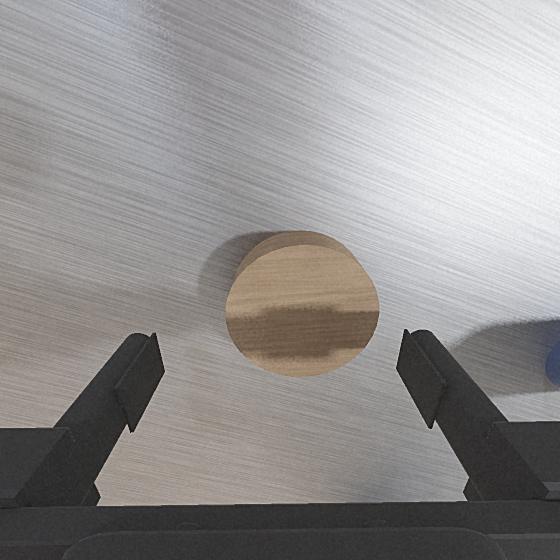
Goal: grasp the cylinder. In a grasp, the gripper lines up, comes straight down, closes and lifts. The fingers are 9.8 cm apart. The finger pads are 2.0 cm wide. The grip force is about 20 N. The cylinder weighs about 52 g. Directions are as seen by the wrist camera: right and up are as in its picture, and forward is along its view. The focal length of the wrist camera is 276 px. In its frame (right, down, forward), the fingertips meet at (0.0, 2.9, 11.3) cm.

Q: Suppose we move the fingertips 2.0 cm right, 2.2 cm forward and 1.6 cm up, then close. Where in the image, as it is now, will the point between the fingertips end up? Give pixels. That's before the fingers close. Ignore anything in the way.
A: (321, 307)

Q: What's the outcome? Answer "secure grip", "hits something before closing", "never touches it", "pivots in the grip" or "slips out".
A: secure grip

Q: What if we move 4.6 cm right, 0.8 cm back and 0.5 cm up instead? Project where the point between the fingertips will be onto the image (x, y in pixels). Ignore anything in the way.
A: (400, 344)

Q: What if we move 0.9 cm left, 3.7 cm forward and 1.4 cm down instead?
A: (263, 359)
